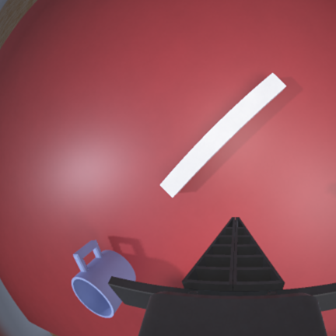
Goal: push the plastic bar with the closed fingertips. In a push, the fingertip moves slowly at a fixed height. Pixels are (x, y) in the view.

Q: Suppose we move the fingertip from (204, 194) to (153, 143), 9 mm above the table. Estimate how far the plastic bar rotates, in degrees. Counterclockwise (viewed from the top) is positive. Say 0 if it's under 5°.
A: -34
